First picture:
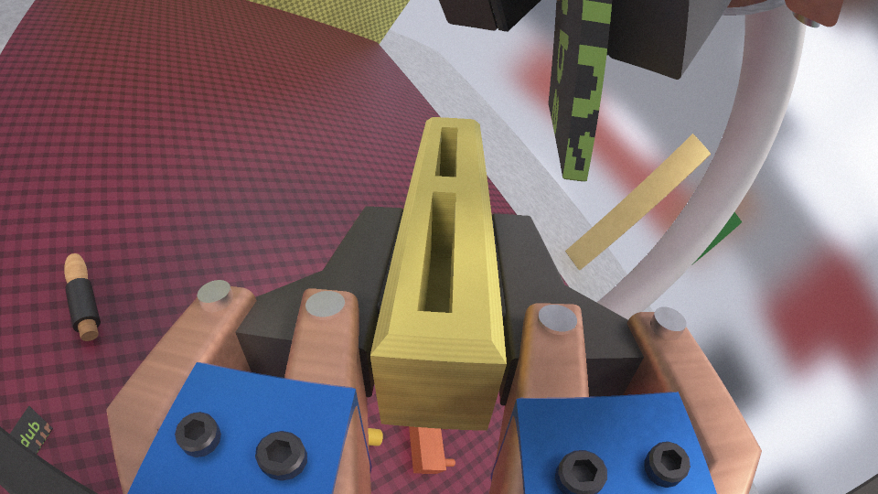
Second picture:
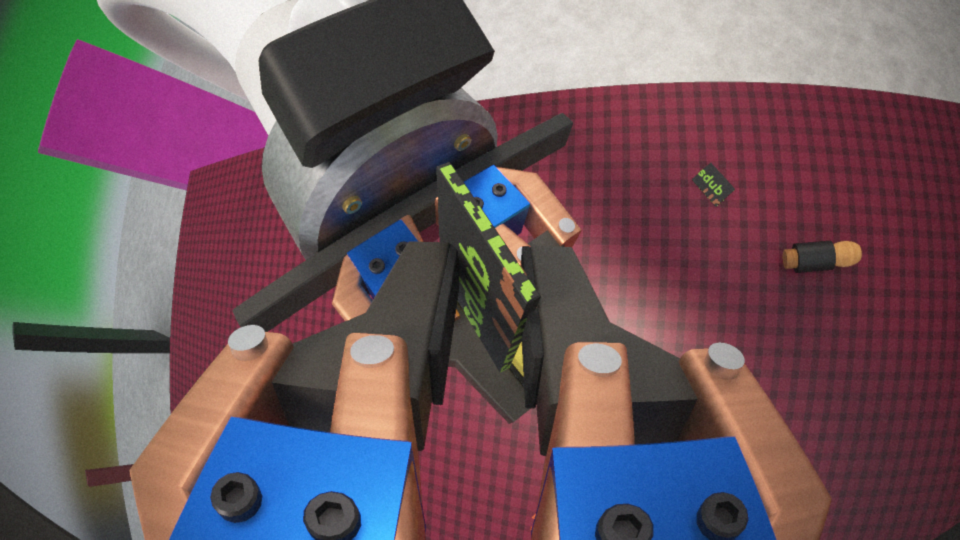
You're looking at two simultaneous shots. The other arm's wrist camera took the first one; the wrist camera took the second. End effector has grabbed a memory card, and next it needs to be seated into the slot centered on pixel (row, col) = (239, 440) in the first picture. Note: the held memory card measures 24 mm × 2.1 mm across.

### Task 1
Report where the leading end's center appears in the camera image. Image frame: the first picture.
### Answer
[563, 134]
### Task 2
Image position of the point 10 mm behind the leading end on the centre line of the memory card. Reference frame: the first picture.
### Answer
[573, 44]
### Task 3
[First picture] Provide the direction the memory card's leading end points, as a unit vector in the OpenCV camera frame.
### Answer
[0.01, 0.81, 0.59]
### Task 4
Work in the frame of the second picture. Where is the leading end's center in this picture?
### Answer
[473, 318]
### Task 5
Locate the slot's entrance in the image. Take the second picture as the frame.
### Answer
[517, 310]
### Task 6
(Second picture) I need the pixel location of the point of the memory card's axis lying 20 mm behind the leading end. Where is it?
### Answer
[479, 269]
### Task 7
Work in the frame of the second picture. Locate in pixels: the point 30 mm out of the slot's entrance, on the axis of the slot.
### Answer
[534, 246]
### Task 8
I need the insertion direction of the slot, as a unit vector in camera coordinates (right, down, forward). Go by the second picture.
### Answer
[-0.02, 0.46, 0.89]
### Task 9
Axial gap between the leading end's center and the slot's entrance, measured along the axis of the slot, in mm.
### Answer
15 mm
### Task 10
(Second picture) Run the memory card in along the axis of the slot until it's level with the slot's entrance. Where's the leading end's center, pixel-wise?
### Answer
[473, 341]
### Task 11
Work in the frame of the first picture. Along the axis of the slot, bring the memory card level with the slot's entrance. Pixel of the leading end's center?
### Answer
[540, 246]
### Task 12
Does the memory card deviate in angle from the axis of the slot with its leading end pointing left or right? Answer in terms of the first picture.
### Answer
right
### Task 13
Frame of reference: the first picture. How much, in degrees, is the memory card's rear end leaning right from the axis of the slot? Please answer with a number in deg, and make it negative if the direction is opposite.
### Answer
-2
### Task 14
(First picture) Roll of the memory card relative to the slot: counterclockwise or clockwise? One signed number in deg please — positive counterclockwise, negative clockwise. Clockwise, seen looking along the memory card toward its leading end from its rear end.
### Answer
-9
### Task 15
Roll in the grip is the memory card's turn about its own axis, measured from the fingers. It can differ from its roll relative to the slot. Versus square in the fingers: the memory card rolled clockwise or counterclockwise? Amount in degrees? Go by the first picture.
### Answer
32° counterclockwise
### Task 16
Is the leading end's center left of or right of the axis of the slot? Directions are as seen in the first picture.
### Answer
right
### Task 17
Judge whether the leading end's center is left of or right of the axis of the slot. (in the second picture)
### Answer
left
